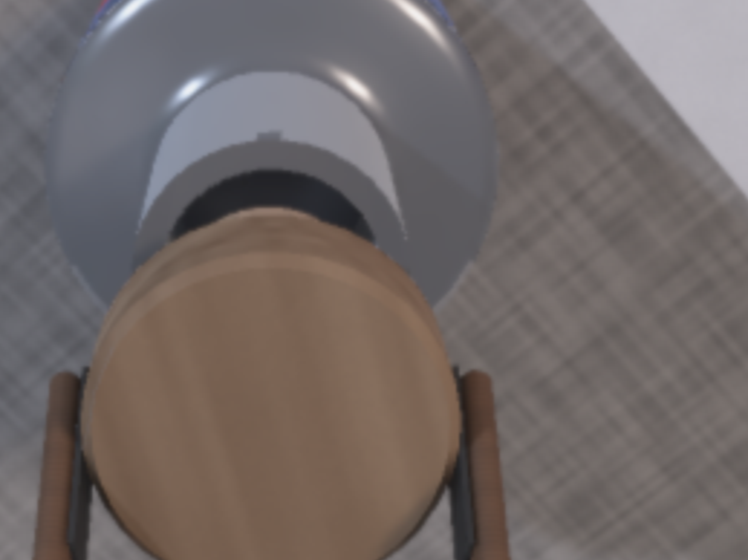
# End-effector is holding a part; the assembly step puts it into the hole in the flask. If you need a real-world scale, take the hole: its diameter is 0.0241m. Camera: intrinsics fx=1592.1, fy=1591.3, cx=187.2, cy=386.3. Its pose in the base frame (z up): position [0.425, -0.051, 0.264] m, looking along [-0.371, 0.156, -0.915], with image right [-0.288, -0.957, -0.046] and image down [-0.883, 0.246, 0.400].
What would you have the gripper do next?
It's lined up and straight, so slide it straight in.

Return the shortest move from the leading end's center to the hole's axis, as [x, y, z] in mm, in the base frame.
[-0.1, -0.3, 0.0]

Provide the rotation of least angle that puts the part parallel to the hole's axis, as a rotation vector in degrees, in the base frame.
[0, 0, 0]

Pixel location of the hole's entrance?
(270,275)

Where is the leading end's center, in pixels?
(268,302)

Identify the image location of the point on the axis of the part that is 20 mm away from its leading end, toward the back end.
(269,377)

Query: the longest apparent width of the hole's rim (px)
220

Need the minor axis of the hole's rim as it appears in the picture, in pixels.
206

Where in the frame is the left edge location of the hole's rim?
(161,276)

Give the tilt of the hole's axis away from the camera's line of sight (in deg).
20

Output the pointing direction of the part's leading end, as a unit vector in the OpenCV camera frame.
[0.04, -0.40, 0.92]

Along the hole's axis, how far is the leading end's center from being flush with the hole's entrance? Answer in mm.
8.2 mm

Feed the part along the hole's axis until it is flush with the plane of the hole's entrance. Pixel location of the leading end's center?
(268,275)

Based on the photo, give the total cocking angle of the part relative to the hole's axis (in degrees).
0
